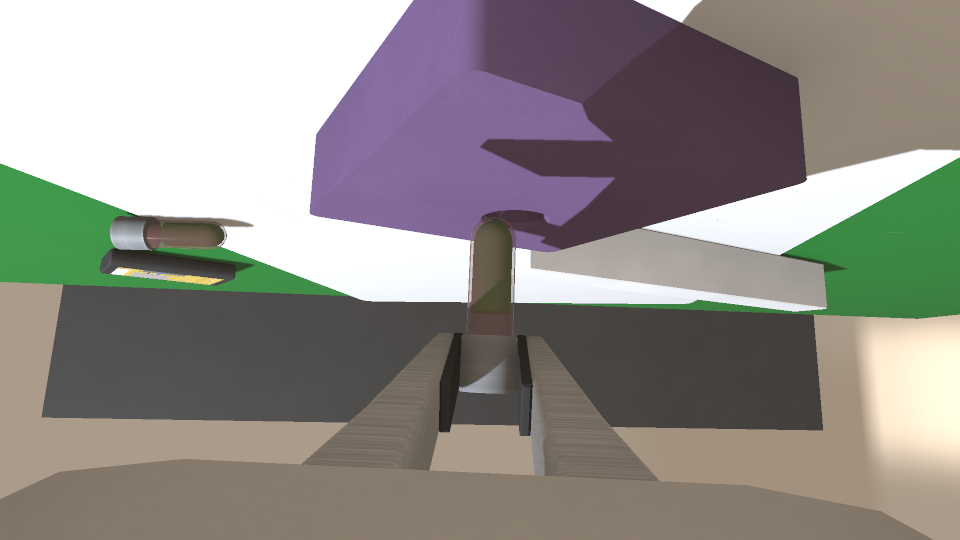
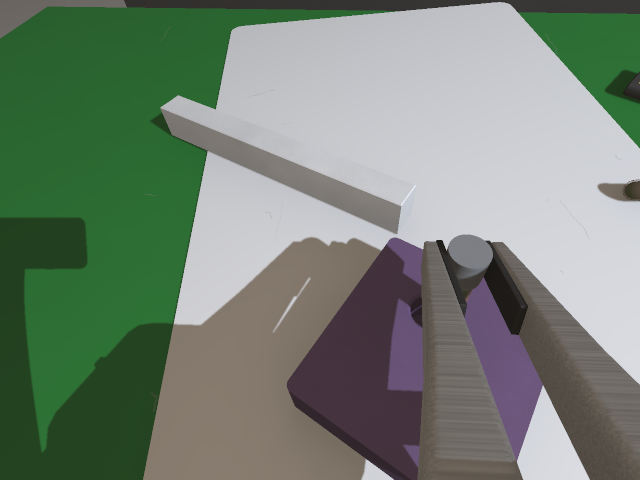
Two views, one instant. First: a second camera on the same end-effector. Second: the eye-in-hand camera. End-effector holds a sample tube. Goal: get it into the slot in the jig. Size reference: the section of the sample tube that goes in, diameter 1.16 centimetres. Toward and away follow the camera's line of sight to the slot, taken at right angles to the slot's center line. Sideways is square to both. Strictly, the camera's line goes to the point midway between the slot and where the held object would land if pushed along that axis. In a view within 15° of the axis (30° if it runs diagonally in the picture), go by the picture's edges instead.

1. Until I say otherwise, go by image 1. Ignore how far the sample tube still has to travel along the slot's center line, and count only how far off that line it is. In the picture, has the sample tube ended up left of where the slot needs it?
Yes

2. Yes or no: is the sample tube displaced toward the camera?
Yes

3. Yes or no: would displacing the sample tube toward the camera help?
No

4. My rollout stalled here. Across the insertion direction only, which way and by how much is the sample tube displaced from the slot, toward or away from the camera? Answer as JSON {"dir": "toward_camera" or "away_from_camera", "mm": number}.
{"dir": "toward_camera", "mm": 1.8}
